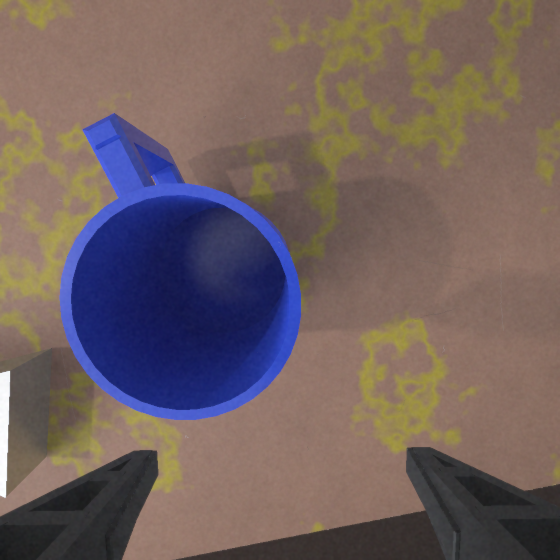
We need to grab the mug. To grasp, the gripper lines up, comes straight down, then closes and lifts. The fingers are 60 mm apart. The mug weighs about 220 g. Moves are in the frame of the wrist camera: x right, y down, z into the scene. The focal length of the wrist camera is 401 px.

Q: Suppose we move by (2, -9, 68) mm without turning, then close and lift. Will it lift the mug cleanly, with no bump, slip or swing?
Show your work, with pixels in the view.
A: Open fingertips: (214, 365) and (360, 363)
Their height above the table: 62 mm
Way in: a finger hits the mug at (194, 411).
Answer: No.

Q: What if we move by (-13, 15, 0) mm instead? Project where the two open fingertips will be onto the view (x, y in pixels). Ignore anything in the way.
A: (104, 524) and (352, 521)

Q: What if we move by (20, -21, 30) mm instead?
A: (251, 352) and (439, 350)

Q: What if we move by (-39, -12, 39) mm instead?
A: (79, 373) and (256, 371)

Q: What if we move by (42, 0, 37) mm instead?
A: (318, 411) and (497, 409)

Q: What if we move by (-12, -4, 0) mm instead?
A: (109, 446) and (356, 443)
